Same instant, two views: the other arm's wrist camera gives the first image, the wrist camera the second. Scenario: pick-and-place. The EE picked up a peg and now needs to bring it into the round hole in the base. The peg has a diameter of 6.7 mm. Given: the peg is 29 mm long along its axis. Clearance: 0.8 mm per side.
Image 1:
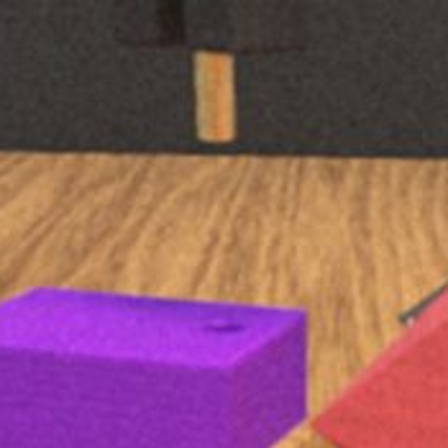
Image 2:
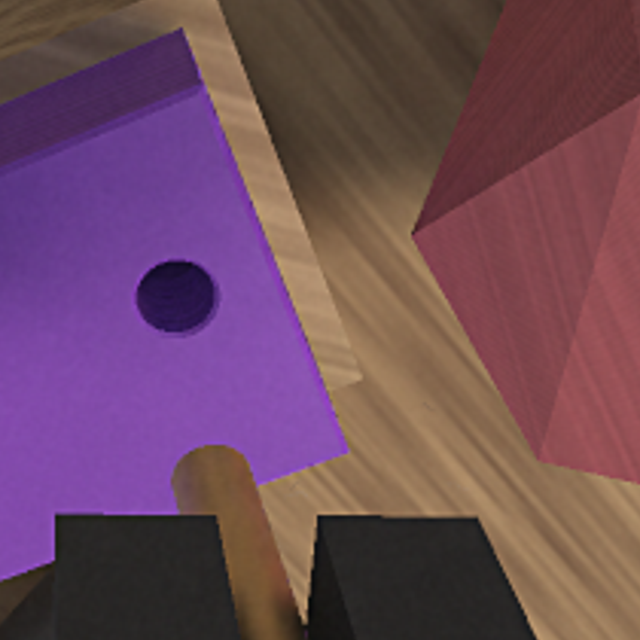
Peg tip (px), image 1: (216,136)
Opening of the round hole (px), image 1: (221,327)
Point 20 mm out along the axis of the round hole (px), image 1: (218,220)
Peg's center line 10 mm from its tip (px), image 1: (214,79)
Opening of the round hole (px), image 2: (175,298)
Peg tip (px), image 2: (210,477)
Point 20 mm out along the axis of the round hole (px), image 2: (193,390)
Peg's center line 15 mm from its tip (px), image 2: (247,599)
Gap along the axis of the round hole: 34.8 mm
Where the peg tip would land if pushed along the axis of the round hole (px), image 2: (175,299)
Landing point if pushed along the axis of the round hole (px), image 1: (221,327)
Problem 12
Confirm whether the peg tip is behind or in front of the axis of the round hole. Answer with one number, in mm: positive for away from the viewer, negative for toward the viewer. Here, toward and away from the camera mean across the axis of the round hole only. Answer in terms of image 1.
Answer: -0.1
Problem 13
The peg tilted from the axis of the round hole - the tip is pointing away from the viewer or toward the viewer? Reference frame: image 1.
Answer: Away
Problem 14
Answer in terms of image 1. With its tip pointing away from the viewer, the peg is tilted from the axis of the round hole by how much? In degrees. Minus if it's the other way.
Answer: 7
